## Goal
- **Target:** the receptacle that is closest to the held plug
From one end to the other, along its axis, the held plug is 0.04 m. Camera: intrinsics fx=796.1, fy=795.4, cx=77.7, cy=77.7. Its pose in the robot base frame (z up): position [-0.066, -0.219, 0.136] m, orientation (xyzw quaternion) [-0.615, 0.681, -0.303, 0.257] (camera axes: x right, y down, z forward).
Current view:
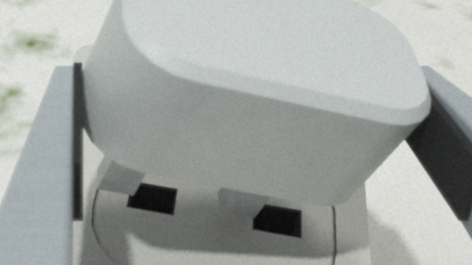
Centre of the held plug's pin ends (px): [175, 195]
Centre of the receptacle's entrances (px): [214, 208]
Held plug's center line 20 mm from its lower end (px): [223, 121]
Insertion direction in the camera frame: [-0.02, 0.73, 0.68]
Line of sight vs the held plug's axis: 42 deg
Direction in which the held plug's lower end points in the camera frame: [-0.29, 0.67, 0.69]
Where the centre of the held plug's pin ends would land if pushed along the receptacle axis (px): [172, 214]
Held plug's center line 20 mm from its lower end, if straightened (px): [189, 113]
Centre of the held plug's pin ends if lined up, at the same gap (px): [218, 189]
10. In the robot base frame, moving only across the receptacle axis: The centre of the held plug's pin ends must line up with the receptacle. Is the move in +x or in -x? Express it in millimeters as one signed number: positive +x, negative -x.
0.5
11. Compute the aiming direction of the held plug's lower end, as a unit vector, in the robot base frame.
[0.07, 0.26, -0.96]
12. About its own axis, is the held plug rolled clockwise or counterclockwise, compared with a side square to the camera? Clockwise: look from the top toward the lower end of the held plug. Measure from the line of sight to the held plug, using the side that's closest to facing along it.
Counterclockwise
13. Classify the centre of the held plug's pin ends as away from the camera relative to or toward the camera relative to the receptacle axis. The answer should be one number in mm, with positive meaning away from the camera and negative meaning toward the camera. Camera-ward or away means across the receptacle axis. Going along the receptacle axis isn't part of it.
-3.3
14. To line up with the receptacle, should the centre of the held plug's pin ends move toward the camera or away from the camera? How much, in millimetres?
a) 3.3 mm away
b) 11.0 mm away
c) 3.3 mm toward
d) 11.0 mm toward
a
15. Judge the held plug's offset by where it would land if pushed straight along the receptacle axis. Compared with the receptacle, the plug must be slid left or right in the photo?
Right
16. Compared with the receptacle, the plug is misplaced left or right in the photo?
Left
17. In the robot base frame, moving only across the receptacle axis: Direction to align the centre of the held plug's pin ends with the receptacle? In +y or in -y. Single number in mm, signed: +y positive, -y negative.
-7.7
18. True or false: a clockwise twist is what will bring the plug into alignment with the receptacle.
True
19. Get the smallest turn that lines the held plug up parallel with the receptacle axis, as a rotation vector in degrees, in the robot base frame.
[-15, 4, 0]
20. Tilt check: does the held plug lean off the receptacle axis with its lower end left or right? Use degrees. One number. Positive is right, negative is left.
-16
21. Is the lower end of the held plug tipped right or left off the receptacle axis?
Left
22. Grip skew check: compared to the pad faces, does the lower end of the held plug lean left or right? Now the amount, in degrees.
17 deg left
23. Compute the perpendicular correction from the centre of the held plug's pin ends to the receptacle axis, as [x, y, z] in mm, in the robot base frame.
[0.5, -7.7, 0.0]
